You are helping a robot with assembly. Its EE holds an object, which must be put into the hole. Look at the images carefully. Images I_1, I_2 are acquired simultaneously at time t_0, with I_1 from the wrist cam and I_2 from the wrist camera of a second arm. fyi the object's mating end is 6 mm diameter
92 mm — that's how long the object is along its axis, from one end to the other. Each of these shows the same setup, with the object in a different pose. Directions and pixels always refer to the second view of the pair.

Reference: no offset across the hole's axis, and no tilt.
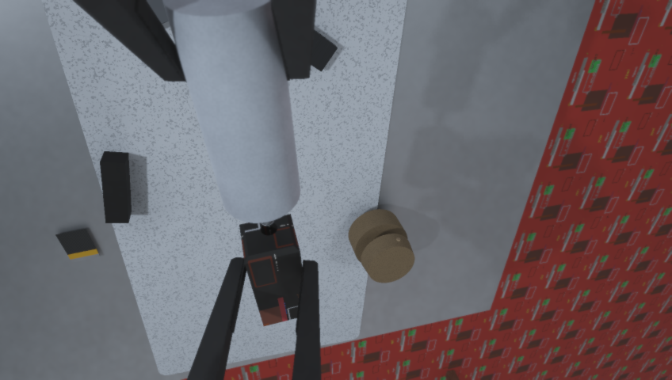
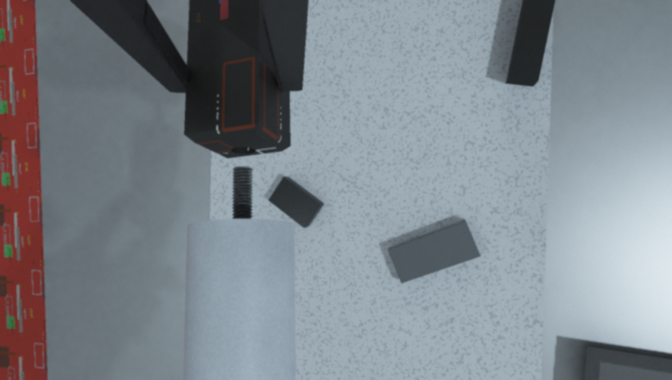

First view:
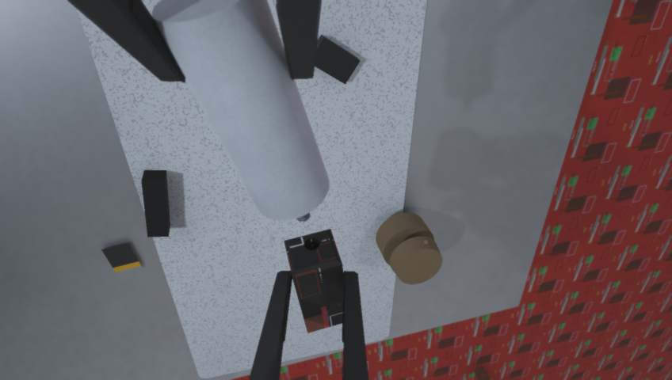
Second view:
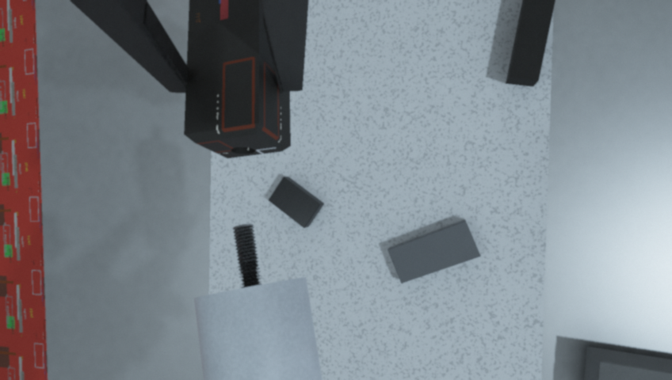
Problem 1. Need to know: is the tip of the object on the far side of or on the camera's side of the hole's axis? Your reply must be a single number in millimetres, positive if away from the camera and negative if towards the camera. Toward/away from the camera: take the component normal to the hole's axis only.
-3
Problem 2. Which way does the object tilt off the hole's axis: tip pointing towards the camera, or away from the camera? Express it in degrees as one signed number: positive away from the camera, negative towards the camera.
2
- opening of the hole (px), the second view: (243, 150)
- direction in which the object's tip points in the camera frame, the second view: [-0.18, -0.96, 0.21]
